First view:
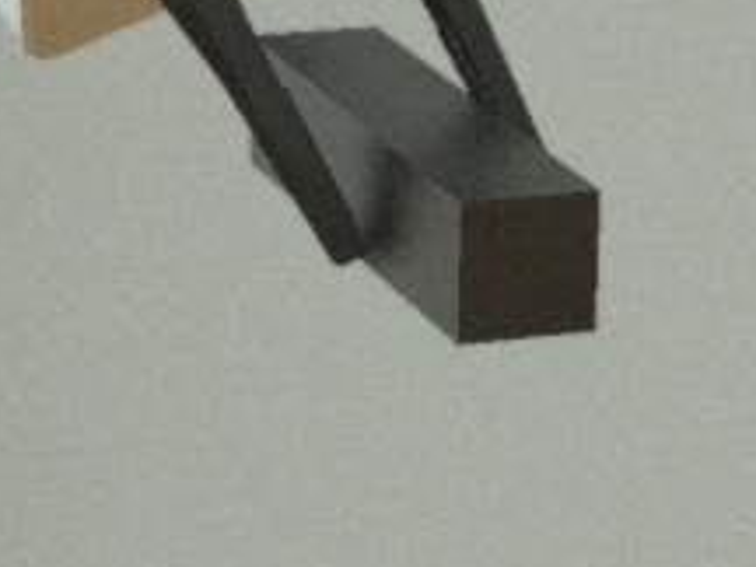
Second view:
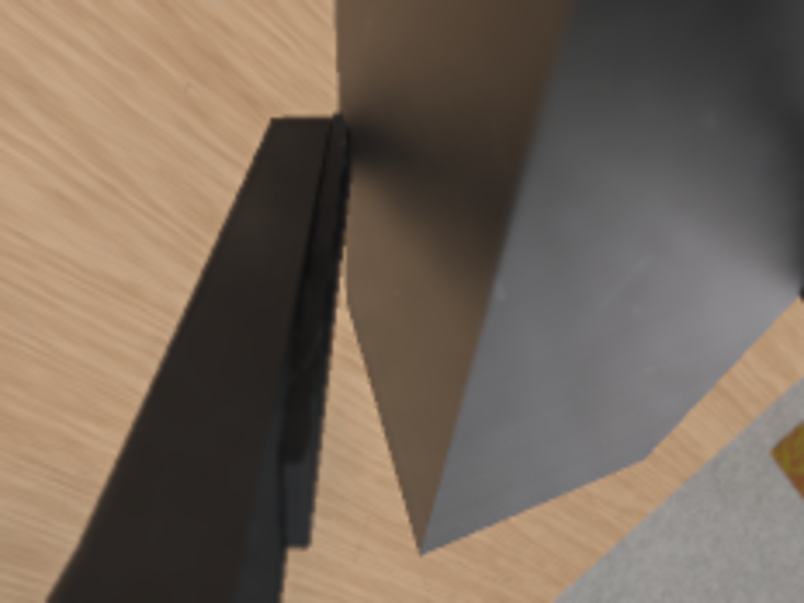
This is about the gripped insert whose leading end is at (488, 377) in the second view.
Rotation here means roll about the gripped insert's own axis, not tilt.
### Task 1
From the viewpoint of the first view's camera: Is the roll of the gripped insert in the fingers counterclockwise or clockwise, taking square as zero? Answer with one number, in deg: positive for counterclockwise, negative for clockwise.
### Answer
-19
